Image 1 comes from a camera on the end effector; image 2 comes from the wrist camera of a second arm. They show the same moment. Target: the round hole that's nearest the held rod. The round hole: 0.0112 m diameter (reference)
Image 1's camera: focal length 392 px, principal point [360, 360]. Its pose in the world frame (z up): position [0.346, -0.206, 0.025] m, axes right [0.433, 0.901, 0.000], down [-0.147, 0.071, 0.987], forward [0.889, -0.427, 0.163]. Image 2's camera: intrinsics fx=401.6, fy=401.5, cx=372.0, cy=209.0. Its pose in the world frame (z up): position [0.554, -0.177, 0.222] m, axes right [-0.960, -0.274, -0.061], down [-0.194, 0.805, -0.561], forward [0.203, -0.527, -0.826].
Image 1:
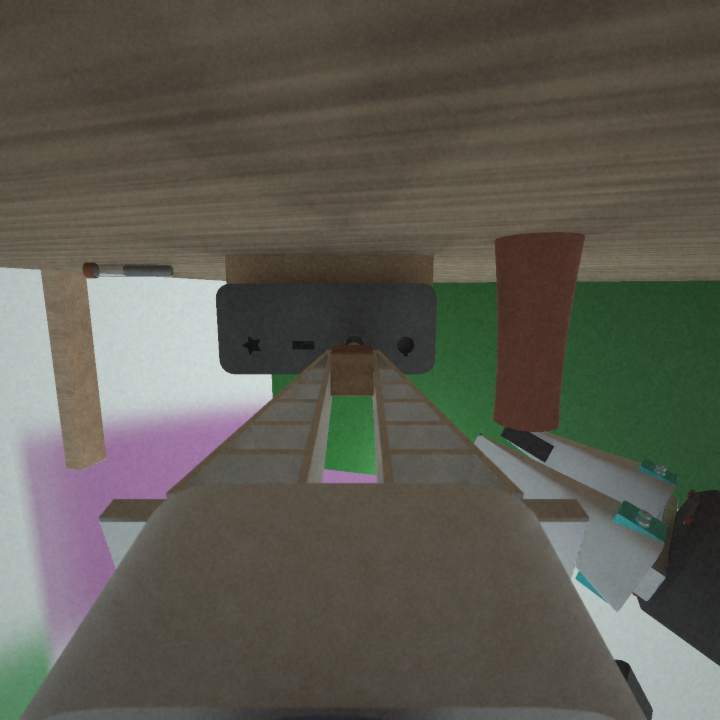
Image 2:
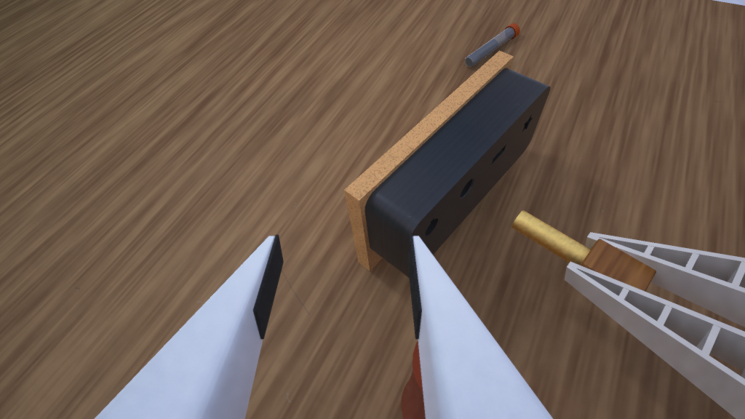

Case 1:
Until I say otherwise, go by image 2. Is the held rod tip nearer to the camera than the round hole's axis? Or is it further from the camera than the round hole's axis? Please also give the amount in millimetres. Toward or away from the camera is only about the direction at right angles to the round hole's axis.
0 mm
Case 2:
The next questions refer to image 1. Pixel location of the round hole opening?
[354, 345]
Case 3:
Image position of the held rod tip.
[353, 352]
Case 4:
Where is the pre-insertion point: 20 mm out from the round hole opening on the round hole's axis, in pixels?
[354, 349]
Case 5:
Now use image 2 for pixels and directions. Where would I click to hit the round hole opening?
[467, 188]
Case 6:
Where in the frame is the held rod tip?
[517, 218]
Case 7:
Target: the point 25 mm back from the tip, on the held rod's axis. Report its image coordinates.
[565, 247]
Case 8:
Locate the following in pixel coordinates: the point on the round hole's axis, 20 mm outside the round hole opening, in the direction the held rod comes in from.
[501, 209]
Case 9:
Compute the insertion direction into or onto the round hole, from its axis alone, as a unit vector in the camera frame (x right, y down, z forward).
[-0.75, -0.52, 0.41]
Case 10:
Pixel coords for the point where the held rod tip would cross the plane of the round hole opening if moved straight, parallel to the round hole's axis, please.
[467, 188]
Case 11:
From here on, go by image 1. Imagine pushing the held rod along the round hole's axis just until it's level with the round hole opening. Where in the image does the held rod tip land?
[354, 345]
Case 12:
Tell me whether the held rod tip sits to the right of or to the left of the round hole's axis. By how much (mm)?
0 mm
